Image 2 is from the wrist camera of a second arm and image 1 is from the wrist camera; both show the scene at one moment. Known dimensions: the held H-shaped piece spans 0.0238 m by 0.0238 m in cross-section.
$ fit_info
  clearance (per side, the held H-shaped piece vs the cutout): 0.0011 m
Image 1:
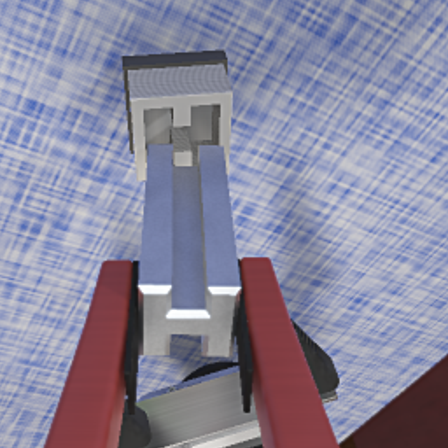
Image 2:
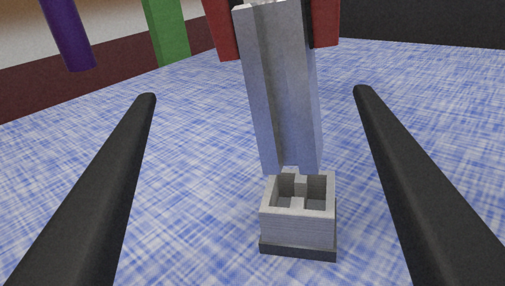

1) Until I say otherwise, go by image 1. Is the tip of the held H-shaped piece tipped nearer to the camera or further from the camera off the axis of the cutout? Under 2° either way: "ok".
Further

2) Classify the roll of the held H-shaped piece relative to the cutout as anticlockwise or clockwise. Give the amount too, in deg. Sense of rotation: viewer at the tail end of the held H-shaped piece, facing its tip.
Clockwise, 3°

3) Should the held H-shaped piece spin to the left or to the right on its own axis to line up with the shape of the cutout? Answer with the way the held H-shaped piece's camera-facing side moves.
Left

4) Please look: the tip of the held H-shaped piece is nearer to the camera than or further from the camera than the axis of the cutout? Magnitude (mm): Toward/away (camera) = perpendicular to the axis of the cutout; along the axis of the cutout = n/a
Further, 1.7 mm

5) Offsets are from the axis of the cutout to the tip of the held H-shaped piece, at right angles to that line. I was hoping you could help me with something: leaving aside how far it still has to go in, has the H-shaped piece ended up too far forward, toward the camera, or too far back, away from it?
back

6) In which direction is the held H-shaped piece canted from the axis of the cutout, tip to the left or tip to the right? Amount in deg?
Right, 5°

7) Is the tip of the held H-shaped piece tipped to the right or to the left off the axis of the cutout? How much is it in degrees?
Right, 5°

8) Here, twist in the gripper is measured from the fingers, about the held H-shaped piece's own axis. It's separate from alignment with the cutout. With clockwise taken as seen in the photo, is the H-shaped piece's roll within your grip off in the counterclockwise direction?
No

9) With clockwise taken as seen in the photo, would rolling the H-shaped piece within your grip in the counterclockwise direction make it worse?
No
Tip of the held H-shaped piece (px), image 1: (184, 174)
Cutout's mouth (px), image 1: (182, 139)
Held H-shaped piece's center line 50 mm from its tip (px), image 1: (186, 275)
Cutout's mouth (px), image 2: (299, 189)
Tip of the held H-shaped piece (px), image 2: (294, 162)
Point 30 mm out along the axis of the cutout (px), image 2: (297, 137)
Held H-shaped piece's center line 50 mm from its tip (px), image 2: (279, 50)
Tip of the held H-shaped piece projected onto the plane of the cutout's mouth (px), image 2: (296, 192)
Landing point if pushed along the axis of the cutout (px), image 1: (178, 144)

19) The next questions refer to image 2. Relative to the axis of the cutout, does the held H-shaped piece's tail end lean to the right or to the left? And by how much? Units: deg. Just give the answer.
Left, 5°

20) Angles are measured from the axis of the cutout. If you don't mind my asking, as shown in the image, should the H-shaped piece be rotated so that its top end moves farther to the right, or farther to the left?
Its top end should move 5° farther to the right.
